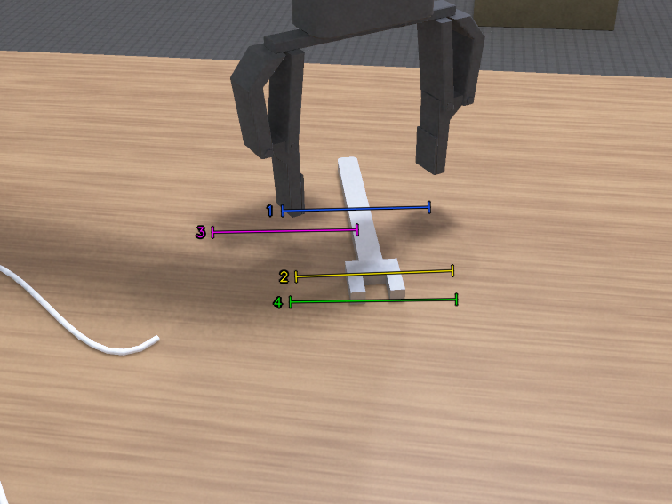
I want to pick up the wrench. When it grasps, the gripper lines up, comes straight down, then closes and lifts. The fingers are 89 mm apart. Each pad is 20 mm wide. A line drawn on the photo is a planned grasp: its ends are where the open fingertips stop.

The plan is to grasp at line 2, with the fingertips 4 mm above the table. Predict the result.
It's held firmly, and lifts cleanly.
